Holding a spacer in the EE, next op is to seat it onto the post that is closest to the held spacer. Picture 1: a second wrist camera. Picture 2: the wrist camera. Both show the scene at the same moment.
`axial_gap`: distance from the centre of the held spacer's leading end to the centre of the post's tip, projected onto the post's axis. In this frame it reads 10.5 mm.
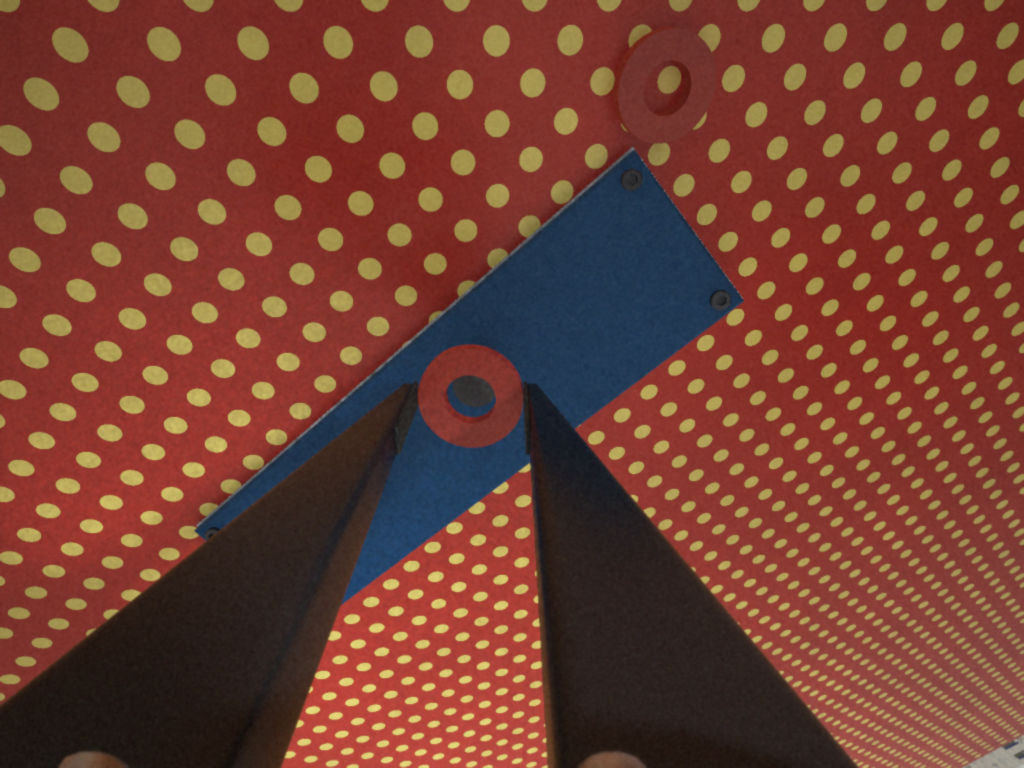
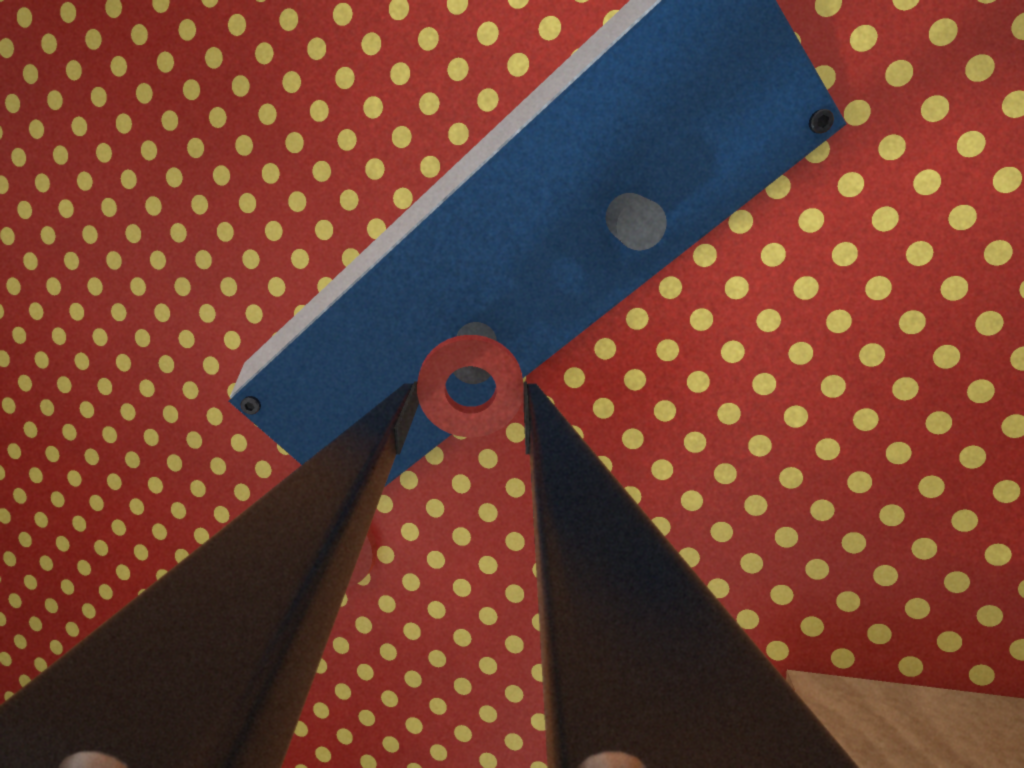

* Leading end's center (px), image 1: (472, 393)
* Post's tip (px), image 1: (475, 386)
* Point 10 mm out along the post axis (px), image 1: (472, 399)
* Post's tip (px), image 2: (472, 363)
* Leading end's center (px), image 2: (470, 383)
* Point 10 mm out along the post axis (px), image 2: (470, 376)
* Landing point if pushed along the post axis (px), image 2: (473, 368)
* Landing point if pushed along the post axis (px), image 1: (474, 380)

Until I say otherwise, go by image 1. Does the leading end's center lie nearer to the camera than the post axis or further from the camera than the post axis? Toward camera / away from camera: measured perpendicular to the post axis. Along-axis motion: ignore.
Nearer

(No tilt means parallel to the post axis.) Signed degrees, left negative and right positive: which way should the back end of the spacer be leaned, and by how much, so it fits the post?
+3°

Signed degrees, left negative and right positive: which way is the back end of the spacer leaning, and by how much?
-3°

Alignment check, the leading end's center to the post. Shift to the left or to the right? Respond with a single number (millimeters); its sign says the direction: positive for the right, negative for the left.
0

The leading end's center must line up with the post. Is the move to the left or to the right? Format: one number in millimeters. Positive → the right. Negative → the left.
0
